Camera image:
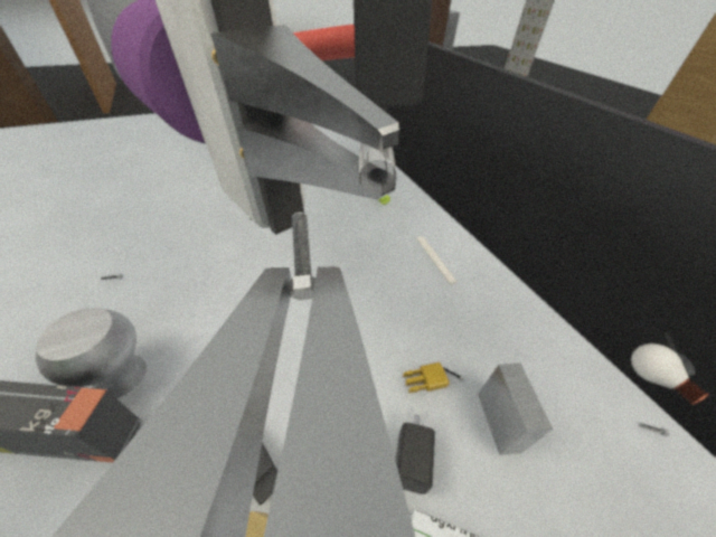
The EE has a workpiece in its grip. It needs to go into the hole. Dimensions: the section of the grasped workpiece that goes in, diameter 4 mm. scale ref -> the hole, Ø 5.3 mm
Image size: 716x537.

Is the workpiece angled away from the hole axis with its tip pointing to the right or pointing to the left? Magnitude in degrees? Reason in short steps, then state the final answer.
Tip at (299, 216)
20 mm back along its center line: (304, 288)
If it were straight, that would be at (285, 271)
The difference has a component of 18.0 px to the right
At about 4.68 px/mm, that's 18.0 / 4.68 = 3.8 mm
Its tail end leans asin(3.8 / 20) = 11° that way, so its tip points to the left
Answer: left, 11°
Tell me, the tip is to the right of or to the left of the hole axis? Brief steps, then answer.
Tip at (299, 216), hole at (377, 177)
Gap along the axis ≈ 3.2 mm
Pushed straight in, it lands at (301, 209)
Its miss has a component of 72.1 px to the left
Scale that way ≈ 3.98 px/mm
Offset = 72.1 / 3.98 = 18.1 mm
Answer: left
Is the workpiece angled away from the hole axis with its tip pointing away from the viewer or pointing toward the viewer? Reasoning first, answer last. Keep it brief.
Tip at (299, 216)
20 mm back along its center line: (304, 288)
If it were straight, that would be at (285, 271)
The difference has a component of 19.8 px away from the viewer
At about 3.2 px/mm, that's 19.8 / 3.2 = 6.2 mm
Its tail end leans asin(6.2 / 20) = 18° that way, so its tip points toward the viewer
Answer: toward
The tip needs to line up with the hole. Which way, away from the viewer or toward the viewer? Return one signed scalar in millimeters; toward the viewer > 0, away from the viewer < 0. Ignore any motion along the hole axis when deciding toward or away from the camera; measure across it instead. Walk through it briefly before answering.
Tip at (299, 216), hole at (377, 177)
Gap along the axis ≈ 3.2 mm
Pushed straight in, it lands at (301, 209)
Its miss has a component of 41.6 px away from the viewer
Scale that way ≈ 3.47 px/mm
Offset = 41.6 / 3.47 = 12.0 mm
Answer: 12.0
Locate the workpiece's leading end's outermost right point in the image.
(307, 216)
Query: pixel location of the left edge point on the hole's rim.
(367, 176)
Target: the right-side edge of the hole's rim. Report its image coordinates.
(388, 179)
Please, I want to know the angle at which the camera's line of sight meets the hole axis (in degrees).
28°
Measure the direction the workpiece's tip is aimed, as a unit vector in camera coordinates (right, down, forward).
[-0.14, -0.87, 0.47]
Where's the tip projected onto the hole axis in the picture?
(378, 184)
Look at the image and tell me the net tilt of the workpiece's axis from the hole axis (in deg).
21°
